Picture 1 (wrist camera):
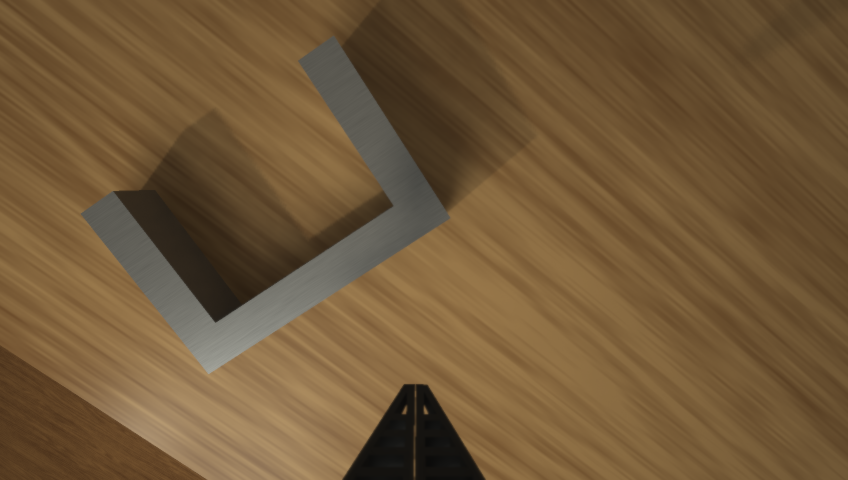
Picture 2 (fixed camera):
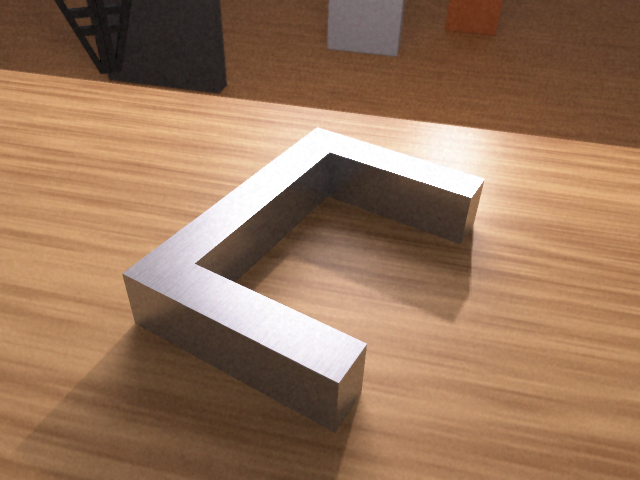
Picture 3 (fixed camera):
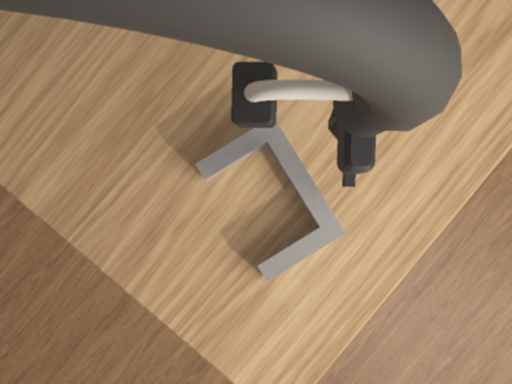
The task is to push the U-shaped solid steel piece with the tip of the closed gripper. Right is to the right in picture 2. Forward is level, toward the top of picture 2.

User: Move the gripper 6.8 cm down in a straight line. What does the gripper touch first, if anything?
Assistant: Nothing
